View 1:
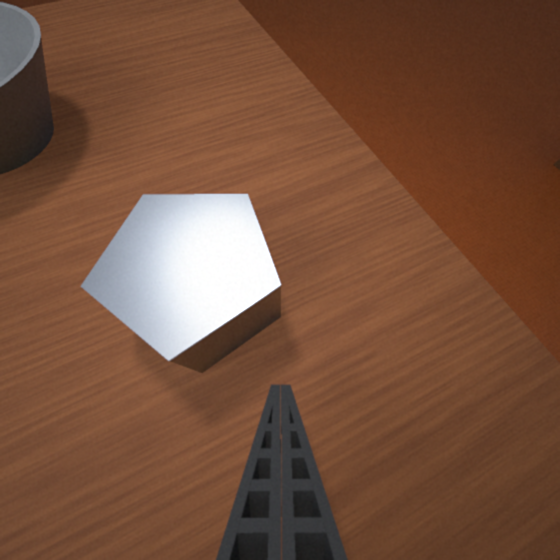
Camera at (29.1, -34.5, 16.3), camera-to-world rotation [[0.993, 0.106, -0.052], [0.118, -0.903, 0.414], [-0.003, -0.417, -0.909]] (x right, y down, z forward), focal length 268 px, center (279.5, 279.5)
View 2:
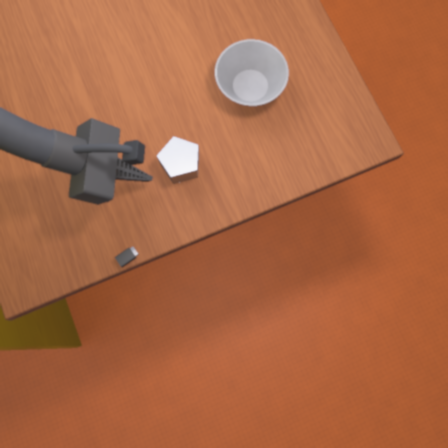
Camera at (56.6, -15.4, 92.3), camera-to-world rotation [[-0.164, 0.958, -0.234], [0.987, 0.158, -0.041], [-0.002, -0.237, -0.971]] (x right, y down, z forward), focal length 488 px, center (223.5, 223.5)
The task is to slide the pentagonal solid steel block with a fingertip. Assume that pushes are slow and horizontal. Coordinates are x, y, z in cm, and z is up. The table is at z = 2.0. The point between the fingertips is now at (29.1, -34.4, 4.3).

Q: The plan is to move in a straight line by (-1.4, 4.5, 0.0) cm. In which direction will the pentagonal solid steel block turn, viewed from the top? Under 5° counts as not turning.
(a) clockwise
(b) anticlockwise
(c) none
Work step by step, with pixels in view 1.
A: The push goes from (280, 399) to (263, 293).
In view 1, it goes mostly up.
The center of mass is at (199, 279).
The push's line passes right of the center of mass.
Pushing up, right of the center of mass, turns it counterclockwise.
Answer: b

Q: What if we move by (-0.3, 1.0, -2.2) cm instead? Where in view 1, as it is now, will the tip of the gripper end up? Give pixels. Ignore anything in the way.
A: (276, 377)
